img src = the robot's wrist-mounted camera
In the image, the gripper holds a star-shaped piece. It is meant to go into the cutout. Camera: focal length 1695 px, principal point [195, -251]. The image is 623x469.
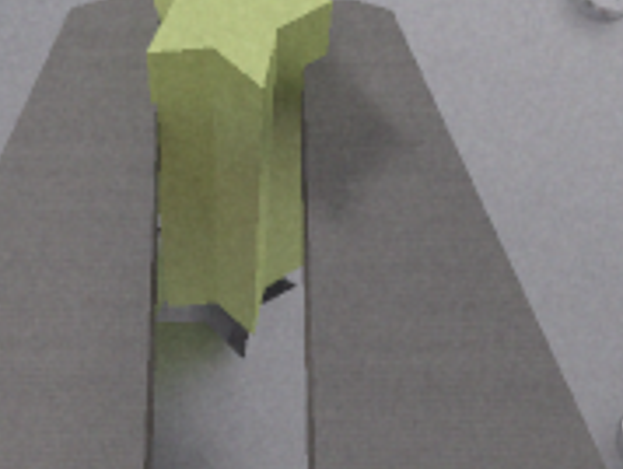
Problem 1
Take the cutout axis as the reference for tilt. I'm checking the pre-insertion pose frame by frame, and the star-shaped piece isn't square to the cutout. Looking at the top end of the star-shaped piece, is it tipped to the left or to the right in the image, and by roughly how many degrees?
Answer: To the left, about 14°
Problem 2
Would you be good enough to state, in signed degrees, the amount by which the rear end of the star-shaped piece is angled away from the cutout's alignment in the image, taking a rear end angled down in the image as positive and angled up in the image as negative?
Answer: -4°
